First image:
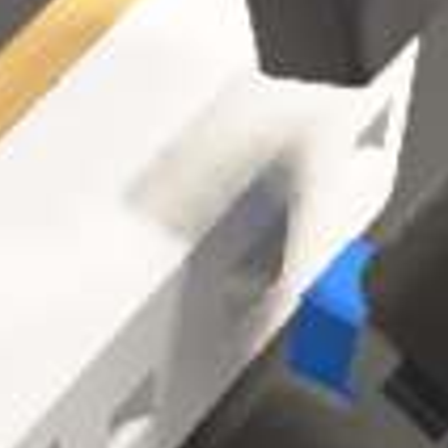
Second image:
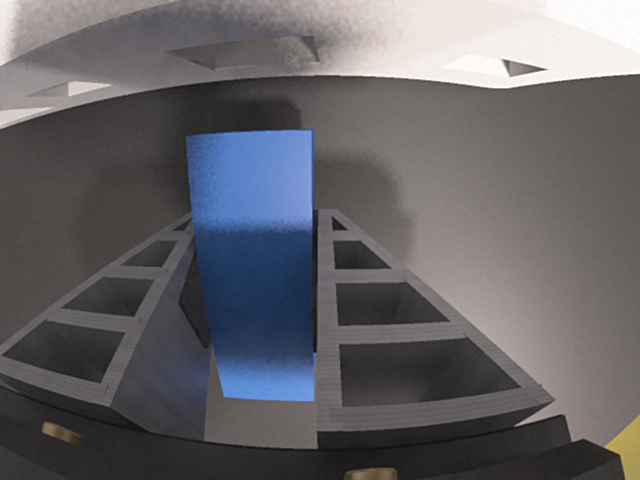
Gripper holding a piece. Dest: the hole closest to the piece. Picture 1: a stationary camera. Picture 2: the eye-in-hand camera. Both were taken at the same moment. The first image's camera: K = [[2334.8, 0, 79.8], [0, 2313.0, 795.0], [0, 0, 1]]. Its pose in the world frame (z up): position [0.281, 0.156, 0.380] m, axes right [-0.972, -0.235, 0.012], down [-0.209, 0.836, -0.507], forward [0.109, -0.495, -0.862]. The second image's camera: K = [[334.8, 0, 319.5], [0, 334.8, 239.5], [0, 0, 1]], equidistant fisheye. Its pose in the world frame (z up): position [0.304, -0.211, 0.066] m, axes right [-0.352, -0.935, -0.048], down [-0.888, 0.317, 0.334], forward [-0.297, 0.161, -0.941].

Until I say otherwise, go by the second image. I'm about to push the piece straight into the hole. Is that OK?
Not yet. Twist the piece 3° anticlockwise, as seen from its back end. Then slide it straight in.
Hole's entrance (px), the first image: (255,275)
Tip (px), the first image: (318,303)
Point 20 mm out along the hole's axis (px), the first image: (334,315)
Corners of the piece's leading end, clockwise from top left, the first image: (350,238), (337,309), (286,367), (298,296)
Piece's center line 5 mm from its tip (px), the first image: (338,313)
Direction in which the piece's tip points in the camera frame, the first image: [-0.83, -0.49, 0.28]
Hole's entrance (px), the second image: (252,55)
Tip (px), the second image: (257,130)
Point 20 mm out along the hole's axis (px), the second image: (254,153)
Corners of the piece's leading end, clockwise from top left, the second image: (186,136), (221,132), (313,129), (311,130)
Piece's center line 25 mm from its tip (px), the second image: (263,249)
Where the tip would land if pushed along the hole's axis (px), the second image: (257,55)
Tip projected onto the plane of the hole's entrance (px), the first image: (258,273)

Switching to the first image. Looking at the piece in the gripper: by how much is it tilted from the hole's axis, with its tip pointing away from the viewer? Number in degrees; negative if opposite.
0

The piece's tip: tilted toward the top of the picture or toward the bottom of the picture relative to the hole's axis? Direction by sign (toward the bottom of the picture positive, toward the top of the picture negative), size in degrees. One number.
0
